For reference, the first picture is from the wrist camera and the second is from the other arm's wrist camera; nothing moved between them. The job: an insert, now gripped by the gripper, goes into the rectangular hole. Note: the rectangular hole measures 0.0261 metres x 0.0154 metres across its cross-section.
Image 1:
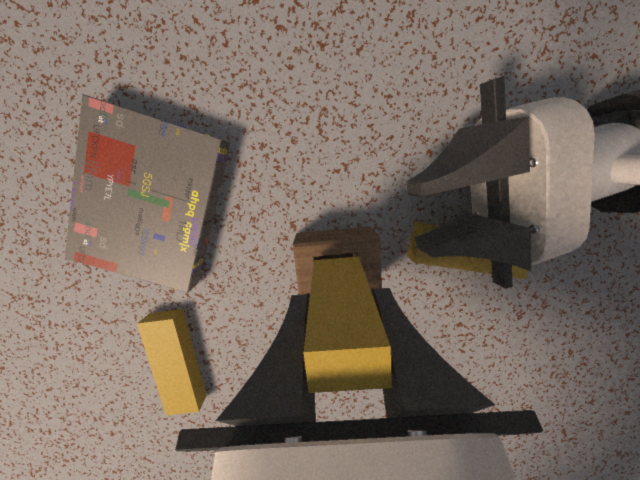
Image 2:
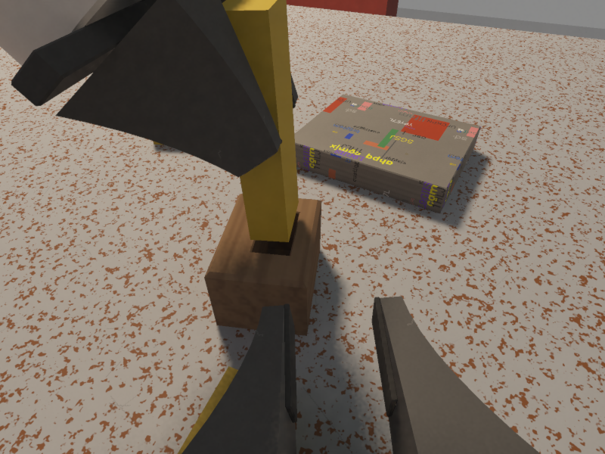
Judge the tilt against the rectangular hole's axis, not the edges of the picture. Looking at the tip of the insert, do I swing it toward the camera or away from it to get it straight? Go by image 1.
Away
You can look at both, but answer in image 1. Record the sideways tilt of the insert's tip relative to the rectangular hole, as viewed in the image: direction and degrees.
Right, 2°
